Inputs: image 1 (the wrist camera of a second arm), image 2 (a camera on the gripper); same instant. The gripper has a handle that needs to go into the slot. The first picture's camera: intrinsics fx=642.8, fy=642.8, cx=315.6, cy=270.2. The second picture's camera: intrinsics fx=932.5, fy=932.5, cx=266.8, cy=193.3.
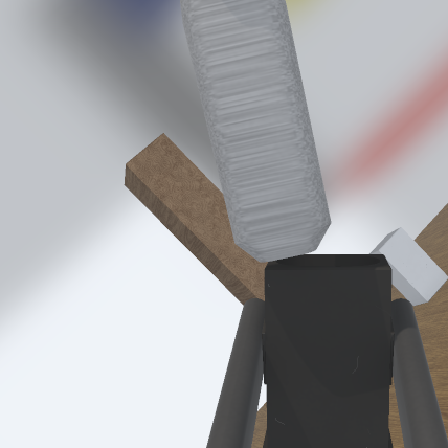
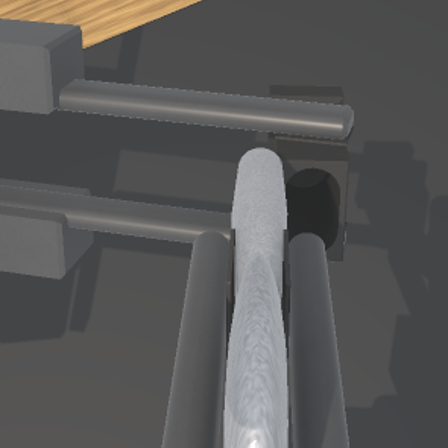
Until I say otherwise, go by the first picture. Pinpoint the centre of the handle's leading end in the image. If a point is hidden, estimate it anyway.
[287, 255]
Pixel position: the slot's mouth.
[327, 260]
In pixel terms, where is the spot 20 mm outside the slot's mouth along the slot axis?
[328, 152]
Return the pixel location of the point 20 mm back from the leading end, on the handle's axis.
[262, 139]
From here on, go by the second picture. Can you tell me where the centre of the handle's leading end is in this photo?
[260, 186]
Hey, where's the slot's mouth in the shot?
[311, 212]
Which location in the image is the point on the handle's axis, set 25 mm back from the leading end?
[259, 216]
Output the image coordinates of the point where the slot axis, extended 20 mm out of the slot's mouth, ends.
[315, 258]
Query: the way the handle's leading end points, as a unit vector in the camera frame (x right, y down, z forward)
[0.00, -0.22, 0.98]
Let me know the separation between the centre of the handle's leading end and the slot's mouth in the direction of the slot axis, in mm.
2.8
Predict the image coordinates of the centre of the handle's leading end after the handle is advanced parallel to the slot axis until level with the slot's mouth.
[260, 180]
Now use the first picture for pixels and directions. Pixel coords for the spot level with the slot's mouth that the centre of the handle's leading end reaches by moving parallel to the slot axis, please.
[288, 271]
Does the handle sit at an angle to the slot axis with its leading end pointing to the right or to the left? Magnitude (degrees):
12 deg right
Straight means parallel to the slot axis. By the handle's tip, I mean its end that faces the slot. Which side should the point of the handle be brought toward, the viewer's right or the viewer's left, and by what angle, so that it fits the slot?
The viewer's left, 12°
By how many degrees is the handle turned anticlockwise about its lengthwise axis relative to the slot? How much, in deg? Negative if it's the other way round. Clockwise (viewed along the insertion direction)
1
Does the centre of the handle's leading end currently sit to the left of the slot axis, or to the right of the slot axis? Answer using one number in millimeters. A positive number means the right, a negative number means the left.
-7.2
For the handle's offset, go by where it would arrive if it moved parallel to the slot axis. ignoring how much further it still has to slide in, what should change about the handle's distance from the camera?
make it farther
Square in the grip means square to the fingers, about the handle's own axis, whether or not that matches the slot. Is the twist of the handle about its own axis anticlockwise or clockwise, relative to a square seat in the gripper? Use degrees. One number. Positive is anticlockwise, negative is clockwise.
0
